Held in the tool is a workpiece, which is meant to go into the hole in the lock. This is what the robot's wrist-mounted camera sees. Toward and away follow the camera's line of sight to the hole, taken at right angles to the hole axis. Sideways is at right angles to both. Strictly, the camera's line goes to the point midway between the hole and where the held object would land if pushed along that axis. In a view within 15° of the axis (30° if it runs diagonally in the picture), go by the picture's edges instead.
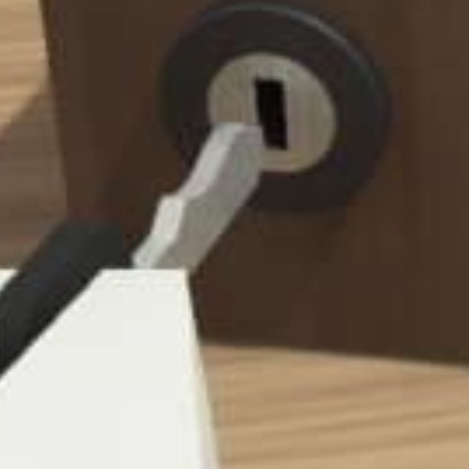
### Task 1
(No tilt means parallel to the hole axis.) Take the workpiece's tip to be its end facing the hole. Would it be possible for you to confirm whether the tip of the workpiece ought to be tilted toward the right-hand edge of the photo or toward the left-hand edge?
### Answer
It ought to be tilted toward the left-hand edge.
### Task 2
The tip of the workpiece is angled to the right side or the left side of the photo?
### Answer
It is angled to the right side.
